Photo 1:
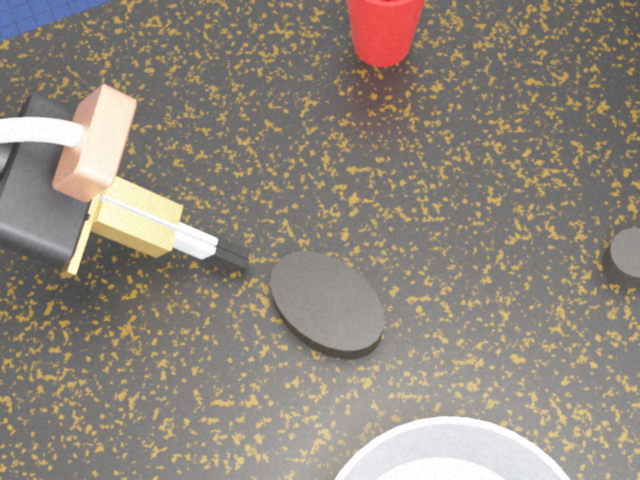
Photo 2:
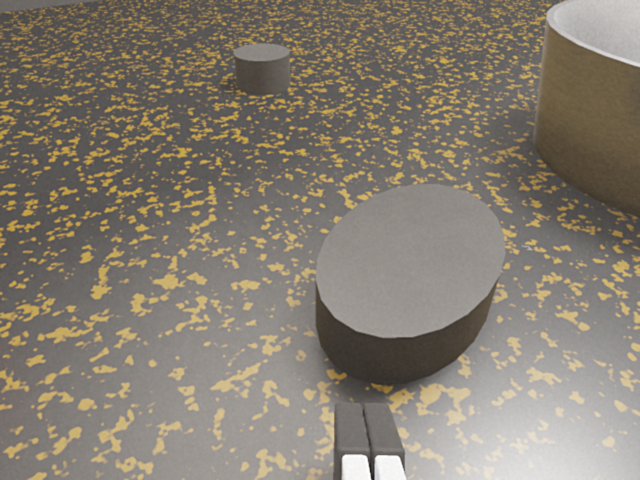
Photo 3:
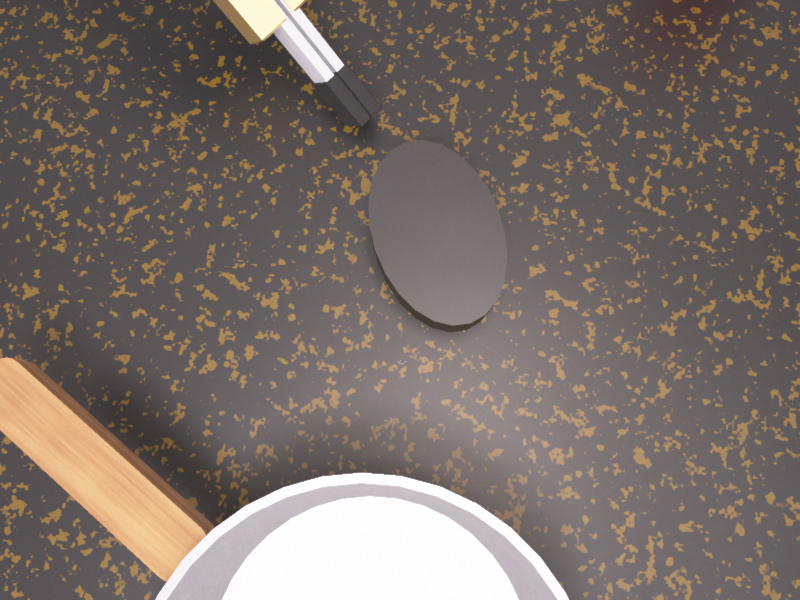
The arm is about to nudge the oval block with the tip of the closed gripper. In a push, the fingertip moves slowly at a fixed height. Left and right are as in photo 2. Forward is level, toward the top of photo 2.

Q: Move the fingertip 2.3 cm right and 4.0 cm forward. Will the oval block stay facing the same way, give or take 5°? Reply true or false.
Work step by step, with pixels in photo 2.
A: The push goes from (361, 444) to (425, 326).
In photo 2, it goes mostly up.
The center of mass is at (410, 269).
The push's line passes right of the center of mass.
Pushing up, right of the center of mass, turns it counterclockwise.
Answer: false
